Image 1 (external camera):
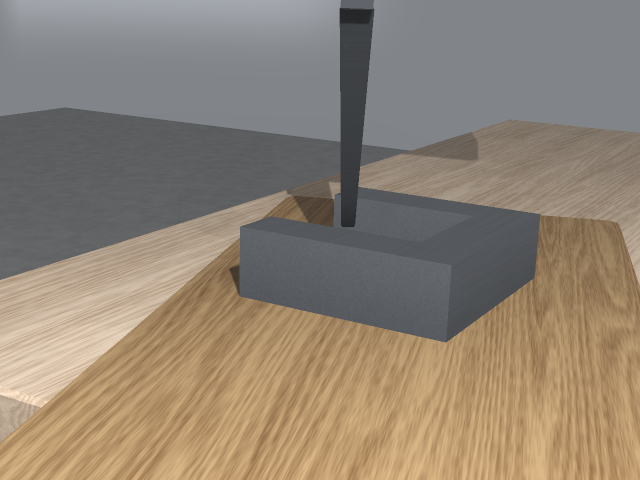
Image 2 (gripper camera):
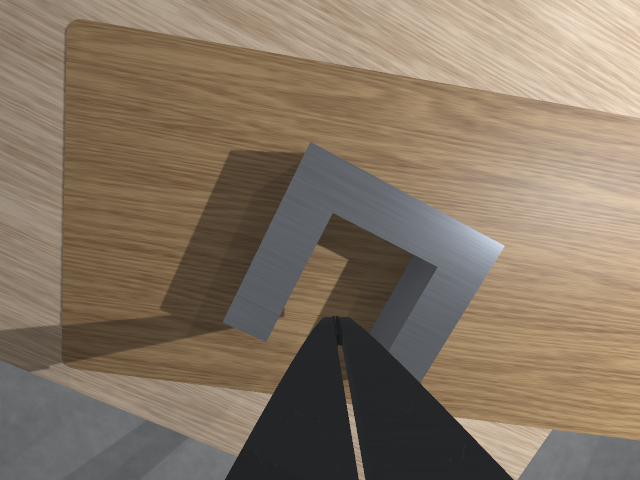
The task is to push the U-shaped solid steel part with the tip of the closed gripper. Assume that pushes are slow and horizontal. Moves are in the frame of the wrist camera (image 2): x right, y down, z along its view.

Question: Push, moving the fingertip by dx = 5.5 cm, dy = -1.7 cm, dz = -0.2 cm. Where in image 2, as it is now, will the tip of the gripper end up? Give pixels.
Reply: (437, 291)

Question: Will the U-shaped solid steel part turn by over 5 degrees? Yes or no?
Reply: Yes

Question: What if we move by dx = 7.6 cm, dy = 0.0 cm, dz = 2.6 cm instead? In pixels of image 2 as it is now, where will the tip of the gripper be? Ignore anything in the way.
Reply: (450, 309)

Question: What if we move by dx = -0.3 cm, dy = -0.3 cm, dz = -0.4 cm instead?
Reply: (330, 319)
